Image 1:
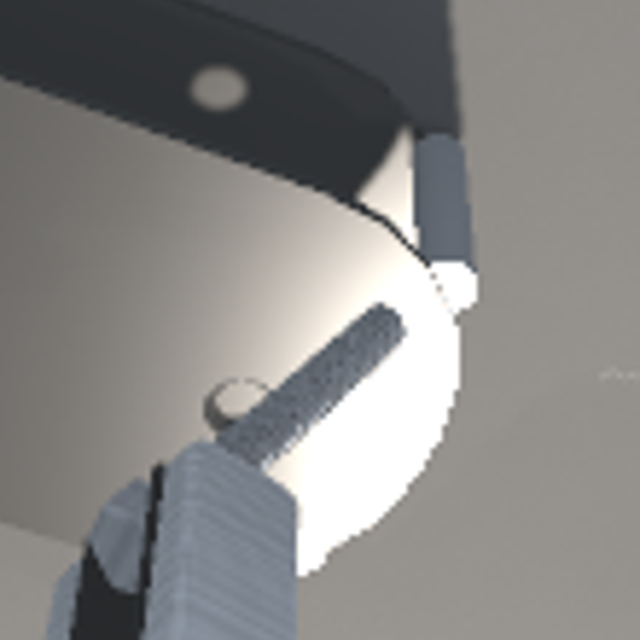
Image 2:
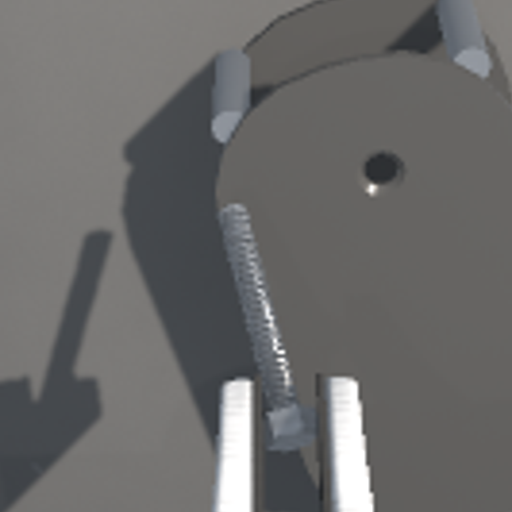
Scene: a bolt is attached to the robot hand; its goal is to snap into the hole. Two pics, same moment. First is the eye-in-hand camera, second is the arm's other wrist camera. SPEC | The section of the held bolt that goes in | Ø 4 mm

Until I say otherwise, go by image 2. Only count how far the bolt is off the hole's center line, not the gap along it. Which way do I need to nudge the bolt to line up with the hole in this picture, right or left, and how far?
Right, 20 mm
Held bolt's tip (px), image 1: (386, 325)
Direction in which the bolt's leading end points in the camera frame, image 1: [0.51, -0.24, 0.83]
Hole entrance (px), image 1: (242, 410)
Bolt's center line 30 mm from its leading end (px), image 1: (152, 534)
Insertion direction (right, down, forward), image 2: [-0.01, -0.64, 0.77]
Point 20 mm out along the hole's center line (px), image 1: (228, 593)
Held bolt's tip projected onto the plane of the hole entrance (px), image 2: (233, 178)
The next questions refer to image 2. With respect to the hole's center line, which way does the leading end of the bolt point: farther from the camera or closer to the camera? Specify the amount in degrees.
Closer, 30.7 deg
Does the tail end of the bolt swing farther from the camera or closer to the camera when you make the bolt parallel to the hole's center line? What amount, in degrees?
Closer, 30.7 deg
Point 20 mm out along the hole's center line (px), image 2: (392, 255)
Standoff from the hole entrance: 8 mm
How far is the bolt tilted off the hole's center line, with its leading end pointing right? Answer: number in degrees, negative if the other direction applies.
-11.9
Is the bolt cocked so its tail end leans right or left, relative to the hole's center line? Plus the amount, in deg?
Right, 11.9 deg
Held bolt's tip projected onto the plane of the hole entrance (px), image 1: (384, 258)
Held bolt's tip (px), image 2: (231, 211)
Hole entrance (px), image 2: (380, 173)
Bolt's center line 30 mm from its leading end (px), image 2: (288, 422)
